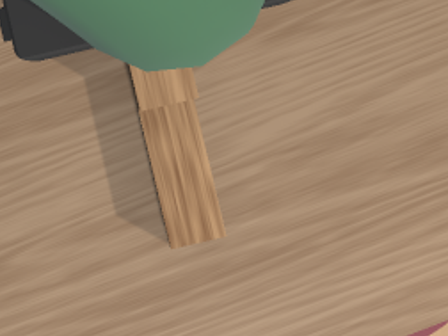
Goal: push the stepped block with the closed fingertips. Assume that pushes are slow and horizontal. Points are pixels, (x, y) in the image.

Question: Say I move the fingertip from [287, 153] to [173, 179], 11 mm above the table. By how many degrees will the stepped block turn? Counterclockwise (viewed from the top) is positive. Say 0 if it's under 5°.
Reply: -27
